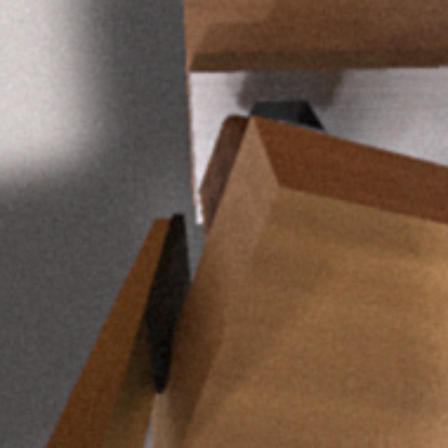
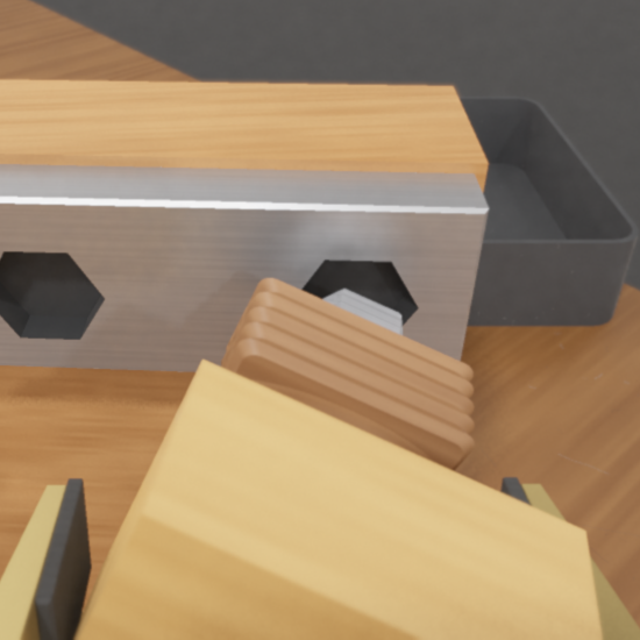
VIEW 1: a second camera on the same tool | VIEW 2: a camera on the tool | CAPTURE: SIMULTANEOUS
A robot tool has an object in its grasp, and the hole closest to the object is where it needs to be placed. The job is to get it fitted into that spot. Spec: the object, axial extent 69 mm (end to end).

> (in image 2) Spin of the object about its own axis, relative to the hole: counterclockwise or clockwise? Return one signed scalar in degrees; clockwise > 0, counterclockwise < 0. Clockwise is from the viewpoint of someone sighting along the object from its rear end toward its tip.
21
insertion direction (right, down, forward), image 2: [0.06, -0.53, 0.85]
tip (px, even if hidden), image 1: (289, 161)
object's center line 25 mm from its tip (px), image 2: (332, 435)
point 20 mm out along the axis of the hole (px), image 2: (361, 376)
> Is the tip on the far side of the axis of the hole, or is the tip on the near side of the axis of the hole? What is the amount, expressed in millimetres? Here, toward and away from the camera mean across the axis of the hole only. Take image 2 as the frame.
near side, 0.7 mm
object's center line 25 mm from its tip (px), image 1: (313, 216)
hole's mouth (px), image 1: (282, 141)
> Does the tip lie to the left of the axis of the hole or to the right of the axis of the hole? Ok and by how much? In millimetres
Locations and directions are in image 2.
left, 1.4 mm
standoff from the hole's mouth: 9.5 mm
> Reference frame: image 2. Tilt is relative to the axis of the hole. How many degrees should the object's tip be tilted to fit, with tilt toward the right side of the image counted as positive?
-10°
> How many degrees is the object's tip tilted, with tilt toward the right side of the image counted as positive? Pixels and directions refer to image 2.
10°
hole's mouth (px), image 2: (353, 306)
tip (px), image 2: (349, 335)
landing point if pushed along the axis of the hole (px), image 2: (346, 304)
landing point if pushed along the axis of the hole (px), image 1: (288, 143)
